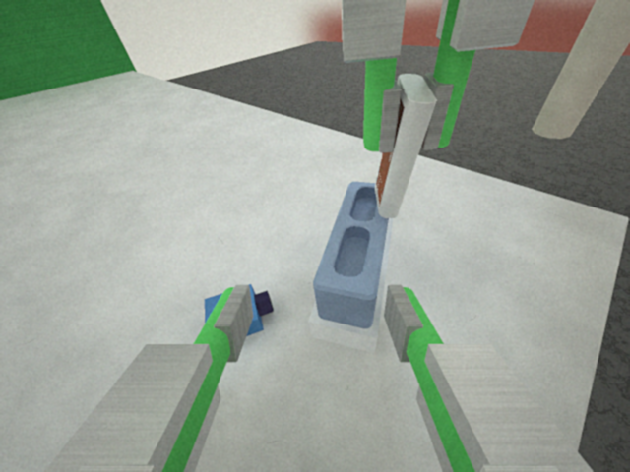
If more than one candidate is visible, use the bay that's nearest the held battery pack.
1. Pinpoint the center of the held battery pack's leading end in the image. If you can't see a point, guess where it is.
(385, 200)

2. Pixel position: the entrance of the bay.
(365, 202)

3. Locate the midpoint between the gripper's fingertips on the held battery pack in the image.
(404, 142)

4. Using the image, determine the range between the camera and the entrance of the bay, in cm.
19.4 cm

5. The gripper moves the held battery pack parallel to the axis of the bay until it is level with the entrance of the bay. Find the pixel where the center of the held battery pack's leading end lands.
(385, 204)

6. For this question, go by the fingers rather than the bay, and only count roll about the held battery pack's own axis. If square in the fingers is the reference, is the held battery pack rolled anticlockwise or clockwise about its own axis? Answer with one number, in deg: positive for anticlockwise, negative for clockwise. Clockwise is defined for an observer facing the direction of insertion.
0

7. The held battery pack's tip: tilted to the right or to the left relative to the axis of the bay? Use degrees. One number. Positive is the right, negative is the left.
-6

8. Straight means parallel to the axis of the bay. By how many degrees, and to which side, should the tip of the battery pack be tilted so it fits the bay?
6° to the right

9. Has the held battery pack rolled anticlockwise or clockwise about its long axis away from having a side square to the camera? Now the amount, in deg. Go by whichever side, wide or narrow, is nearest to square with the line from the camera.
17° anticlockwise

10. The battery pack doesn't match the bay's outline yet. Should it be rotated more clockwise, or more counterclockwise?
It should be rotated more clockwise.

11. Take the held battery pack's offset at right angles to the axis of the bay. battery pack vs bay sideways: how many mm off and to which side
15 mm, right

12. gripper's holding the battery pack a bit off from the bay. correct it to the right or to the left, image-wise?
to the left

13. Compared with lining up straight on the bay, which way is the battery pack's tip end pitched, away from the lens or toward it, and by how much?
Away from the lens, 4°

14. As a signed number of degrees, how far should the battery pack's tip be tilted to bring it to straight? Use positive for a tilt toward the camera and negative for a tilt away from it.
+4°

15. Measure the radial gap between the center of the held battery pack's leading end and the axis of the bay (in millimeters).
15
